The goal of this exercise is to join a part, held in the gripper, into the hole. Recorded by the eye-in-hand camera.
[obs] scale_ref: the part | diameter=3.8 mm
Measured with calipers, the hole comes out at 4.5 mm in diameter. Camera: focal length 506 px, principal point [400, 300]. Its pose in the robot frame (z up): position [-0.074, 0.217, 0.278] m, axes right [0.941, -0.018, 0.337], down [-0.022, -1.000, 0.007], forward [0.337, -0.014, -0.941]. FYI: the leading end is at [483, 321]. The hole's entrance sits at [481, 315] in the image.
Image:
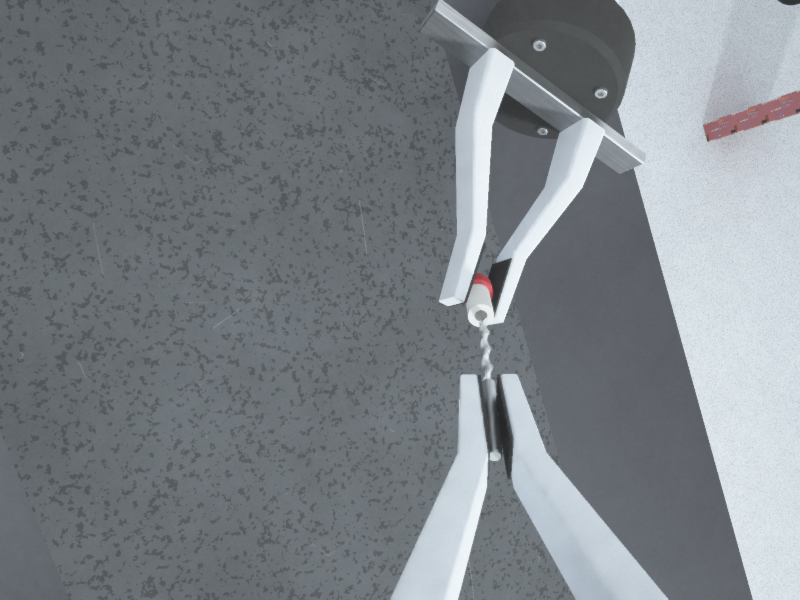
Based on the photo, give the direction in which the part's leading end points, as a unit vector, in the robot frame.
[0.40, 0.47, -0.79]
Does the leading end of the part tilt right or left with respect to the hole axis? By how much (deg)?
Right, 3°
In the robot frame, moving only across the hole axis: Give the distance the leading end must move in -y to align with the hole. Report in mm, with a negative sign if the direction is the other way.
-0.9
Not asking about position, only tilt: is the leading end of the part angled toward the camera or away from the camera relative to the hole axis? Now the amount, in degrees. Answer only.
Toward, 1°
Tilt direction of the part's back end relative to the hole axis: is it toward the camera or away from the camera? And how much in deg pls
Away, 1°
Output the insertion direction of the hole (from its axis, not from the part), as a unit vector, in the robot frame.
[0.36, 0.44, -0.82]
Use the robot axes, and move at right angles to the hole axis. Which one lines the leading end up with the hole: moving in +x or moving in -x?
-x
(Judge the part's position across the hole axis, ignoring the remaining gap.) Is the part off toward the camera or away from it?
away
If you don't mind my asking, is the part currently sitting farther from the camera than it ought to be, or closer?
farther
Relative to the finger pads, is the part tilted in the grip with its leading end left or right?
Right
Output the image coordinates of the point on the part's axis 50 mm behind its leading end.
[491, 421]
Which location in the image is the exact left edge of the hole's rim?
[474, 316]
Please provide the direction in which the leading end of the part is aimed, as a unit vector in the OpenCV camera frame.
[0.10, -0.48, 0.87]
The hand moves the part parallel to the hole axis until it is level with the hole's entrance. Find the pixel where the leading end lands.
[482, 318]
